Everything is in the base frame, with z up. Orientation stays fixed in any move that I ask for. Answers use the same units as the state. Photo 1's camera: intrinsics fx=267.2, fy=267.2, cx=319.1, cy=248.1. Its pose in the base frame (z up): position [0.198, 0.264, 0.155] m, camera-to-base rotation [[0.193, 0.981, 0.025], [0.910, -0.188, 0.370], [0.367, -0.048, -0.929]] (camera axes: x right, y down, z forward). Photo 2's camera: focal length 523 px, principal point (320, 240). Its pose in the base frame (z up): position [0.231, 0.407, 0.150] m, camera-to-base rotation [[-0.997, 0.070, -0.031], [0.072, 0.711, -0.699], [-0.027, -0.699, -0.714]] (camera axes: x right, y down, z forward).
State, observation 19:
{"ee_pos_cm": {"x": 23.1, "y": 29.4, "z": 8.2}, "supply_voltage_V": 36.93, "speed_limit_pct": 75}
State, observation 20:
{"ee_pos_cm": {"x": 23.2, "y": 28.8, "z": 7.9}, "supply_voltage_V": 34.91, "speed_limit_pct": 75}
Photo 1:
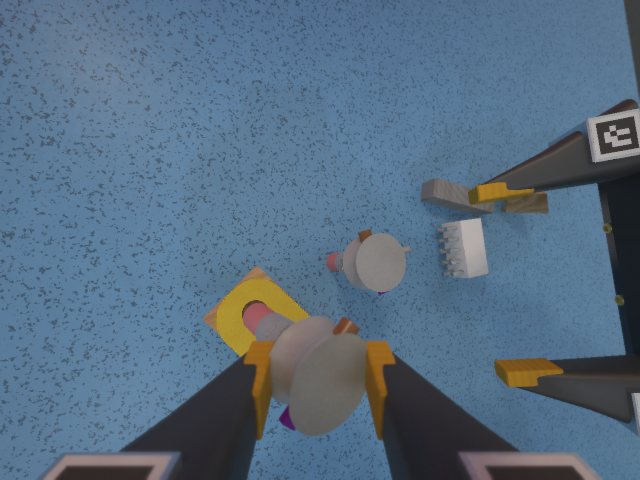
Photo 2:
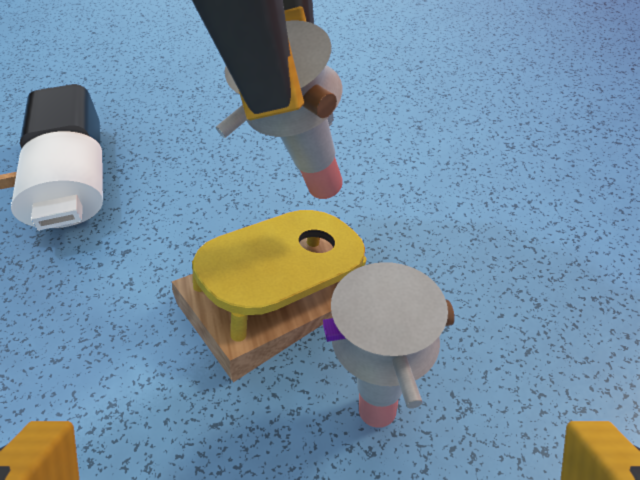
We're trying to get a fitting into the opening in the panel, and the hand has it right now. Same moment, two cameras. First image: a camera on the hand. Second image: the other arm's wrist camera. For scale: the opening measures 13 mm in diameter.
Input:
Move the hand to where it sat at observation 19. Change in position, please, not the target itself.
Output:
{"x": -0.1, "y": 0.6, "z": 0.3}
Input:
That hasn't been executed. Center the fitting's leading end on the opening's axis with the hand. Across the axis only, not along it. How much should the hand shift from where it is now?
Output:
{"x": 0.0, "y": 0.0, "z": 0.0}
